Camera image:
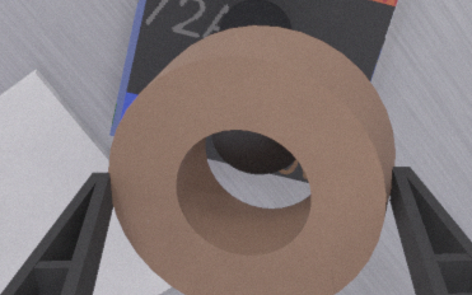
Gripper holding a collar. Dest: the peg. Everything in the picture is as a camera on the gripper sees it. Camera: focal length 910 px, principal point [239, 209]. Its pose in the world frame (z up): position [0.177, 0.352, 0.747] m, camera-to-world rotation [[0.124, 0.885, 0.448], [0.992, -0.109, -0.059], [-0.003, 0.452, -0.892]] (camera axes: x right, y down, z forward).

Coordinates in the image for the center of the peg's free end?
[259, 130]

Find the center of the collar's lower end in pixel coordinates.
[265, 151]

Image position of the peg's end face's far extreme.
[262, 174]

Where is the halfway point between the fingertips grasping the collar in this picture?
[251, 186]

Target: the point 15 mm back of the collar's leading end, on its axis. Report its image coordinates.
[246, 188]

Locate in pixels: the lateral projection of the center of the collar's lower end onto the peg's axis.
[260, 146]

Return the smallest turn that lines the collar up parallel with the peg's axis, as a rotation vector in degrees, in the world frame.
[-13, 2, 0]

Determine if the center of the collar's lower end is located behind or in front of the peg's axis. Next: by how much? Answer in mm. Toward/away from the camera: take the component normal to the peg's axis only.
Behind, 1.1 mm

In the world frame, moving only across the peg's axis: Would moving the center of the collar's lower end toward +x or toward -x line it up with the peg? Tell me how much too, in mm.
-x, 1.2 mm

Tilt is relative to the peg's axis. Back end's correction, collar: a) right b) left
a

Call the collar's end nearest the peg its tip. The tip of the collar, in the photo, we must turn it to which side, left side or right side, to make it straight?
left

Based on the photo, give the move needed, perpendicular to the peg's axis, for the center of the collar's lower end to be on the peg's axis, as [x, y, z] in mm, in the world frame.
[-1.2, -0.8, 0.0]
